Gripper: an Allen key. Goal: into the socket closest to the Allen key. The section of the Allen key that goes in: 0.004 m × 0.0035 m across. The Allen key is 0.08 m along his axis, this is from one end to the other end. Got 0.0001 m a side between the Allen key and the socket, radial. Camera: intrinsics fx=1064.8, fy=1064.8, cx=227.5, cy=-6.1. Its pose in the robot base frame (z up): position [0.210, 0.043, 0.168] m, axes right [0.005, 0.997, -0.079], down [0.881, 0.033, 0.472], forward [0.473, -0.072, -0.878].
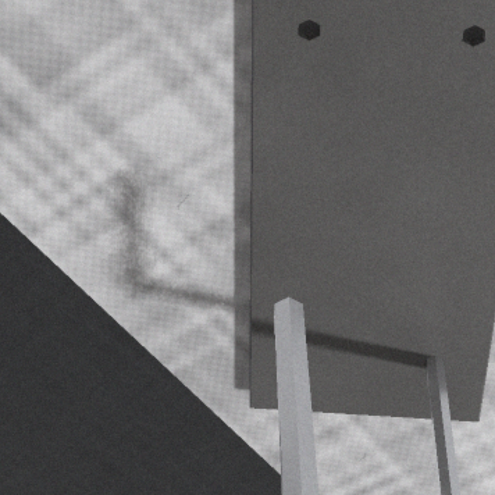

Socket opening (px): (309, 30)
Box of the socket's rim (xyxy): [298, 20, 319, 40]
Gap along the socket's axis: 65.2 mm
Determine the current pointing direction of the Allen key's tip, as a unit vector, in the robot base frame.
[0.13, -0.07, -0.99]
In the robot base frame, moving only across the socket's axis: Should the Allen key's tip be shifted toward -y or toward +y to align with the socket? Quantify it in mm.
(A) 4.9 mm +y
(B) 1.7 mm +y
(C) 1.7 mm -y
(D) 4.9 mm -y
B
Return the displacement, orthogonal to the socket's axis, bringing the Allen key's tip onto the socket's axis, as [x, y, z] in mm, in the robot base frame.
[-2.1, 1.7, 0.0]
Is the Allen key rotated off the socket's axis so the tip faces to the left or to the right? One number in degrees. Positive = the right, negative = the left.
-4
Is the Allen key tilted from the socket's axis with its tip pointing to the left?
Yes
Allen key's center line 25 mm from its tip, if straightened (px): (281, 487)
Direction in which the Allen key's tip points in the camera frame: [0.01, -0.36, 0.93]
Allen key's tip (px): (288, 309)
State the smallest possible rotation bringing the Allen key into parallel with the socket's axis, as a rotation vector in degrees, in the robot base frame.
[4, 7, 0]
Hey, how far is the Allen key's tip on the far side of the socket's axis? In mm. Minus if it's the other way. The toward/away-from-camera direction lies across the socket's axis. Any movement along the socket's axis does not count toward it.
2.1
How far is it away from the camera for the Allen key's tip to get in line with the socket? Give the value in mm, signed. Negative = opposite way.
-2.1
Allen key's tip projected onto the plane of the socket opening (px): (299, 40)
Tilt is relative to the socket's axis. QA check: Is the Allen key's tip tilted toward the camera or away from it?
The tip is tilted 7° away from the camera.
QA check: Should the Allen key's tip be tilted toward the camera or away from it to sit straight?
The tip should be tilted 7° toward the camera.
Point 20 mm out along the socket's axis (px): (307, 93)
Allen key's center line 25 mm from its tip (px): (298, 465)
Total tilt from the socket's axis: 8°
